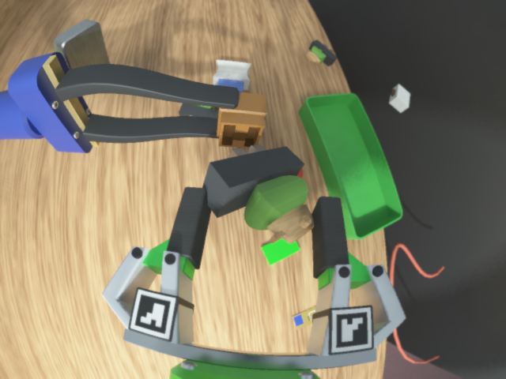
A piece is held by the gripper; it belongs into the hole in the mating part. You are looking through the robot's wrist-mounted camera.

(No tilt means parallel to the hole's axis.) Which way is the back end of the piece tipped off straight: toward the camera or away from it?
The back end is tipped toward the camera.
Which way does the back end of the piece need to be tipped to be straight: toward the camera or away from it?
The back end needs to be tipped away from the camera.
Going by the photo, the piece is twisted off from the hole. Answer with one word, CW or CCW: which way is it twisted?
CW
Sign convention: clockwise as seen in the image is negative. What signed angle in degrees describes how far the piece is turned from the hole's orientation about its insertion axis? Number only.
-17
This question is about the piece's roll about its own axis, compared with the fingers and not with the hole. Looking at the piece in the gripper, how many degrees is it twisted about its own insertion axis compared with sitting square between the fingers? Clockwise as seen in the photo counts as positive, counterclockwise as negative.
26°
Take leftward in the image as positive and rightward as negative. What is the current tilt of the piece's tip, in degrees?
34°
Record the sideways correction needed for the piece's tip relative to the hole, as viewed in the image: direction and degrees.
Right, 34°
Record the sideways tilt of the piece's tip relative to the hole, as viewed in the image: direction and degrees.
Left, 34°
